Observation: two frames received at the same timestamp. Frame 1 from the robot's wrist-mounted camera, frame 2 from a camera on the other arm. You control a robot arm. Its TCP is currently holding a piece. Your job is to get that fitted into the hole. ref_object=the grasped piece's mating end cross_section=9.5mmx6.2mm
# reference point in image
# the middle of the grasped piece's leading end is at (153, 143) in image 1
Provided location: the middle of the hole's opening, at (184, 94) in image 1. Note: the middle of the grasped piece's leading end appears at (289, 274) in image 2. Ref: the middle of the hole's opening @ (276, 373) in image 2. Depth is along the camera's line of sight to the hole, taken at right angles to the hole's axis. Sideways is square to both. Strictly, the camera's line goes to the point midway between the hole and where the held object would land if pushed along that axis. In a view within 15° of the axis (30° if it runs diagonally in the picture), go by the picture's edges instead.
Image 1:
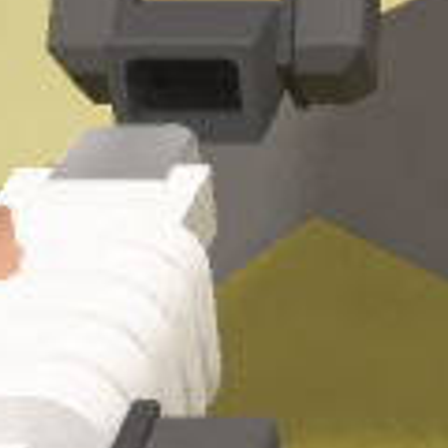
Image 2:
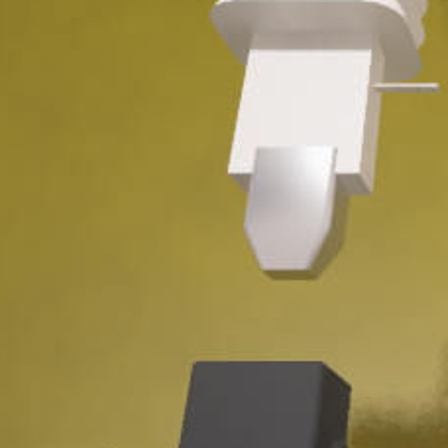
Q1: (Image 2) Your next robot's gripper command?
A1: It's lined up and straight, so guide it straight in.
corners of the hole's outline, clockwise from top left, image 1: (122, 58), (237, 58), (244, 129), (131, 129)
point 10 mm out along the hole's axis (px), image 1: (156, 138)
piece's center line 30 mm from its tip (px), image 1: (41, 322)
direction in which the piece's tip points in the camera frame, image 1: [0.01, -0.40, 0.92]
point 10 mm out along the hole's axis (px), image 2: (288, 283)
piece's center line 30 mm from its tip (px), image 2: (321, 42)
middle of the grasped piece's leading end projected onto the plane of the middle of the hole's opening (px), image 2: (276, 373)
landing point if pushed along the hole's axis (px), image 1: (184, 94)
